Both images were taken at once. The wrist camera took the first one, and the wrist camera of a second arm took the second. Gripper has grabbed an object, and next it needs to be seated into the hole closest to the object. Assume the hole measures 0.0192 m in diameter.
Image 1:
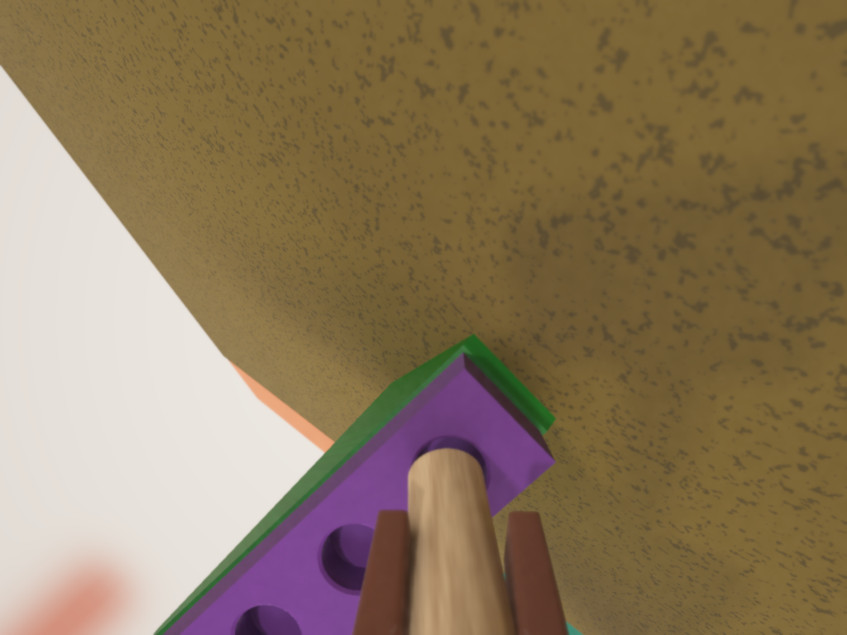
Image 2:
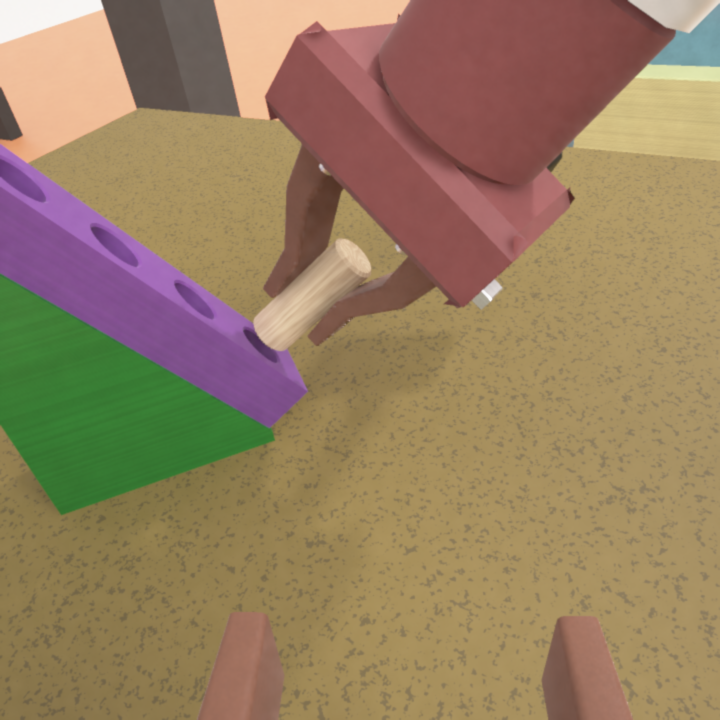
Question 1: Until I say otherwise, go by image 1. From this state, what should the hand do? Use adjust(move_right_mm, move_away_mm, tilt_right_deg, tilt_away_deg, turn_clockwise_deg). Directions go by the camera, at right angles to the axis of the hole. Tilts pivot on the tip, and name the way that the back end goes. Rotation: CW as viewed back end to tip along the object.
adjust(1.3, 1.9, -6, -18, 0)
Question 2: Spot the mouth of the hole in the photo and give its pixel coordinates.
[450, 474]
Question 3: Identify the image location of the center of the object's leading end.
[445, 475]
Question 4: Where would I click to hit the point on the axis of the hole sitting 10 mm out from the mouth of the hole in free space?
[449, 491]
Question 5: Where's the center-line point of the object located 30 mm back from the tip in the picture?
[456, 584]
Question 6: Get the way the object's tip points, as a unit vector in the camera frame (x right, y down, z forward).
[-0.04, -0.41, 0.91]
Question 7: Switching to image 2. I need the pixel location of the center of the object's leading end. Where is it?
[269, 334]
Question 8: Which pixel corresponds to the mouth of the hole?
[261, 344]
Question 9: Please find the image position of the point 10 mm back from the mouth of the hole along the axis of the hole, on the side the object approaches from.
[278, 328]
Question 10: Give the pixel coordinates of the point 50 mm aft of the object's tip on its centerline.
[352, 259]
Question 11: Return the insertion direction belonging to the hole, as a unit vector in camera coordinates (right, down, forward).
[-0.72, 0.68, 0.17]
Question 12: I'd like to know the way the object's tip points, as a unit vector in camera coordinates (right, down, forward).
[-0.69, 0.55, 0.47]
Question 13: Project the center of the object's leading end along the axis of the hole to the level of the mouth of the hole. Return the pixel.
[261, 342]
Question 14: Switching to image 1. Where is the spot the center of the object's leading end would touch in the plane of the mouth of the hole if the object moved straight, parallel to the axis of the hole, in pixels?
[445, 466]
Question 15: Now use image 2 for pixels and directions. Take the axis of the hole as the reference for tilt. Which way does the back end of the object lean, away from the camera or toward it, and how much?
Toward the camera, 19 degrees.
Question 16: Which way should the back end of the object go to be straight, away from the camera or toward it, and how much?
Away from the camera, 19 degrees.
